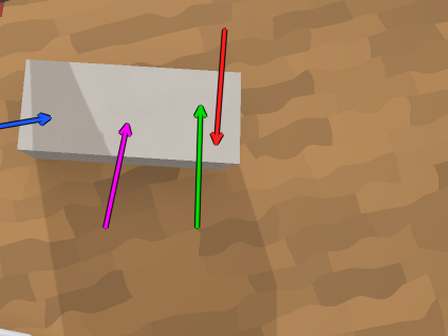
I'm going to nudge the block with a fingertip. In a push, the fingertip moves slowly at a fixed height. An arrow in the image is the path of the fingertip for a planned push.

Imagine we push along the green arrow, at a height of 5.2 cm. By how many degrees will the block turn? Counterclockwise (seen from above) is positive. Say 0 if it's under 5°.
27
